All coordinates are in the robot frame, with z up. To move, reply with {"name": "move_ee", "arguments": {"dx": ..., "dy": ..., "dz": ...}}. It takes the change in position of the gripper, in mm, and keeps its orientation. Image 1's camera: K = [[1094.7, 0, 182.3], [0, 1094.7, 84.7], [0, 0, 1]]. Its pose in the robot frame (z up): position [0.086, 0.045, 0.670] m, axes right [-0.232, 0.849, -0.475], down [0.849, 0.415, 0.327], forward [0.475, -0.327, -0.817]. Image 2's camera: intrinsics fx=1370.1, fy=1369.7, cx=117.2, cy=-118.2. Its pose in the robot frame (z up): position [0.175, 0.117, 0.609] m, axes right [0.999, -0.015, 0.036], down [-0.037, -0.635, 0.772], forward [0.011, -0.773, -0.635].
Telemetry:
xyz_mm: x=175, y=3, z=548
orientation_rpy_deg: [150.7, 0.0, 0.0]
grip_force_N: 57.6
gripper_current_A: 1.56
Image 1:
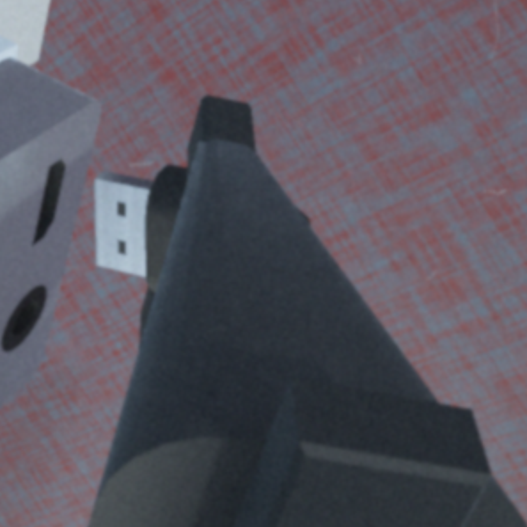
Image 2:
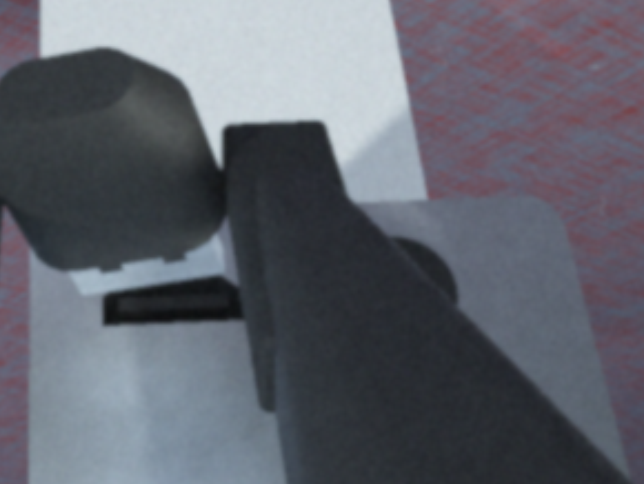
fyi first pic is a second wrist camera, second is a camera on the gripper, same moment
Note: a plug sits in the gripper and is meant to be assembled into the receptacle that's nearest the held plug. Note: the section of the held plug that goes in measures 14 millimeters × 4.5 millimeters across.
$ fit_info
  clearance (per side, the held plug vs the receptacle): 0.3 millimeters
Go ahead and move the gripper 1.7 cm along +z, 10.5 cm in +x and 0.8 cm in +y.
{"name": "move_ee", "arguments": {"dx": 105, "dy": 8, "dz": 17}}

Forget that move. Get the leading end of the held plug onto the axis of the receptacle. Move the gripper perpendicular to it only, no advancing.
{"name": "move_ee", "arguments": {"dx": 2, "dy": 0, "dz": 0}}
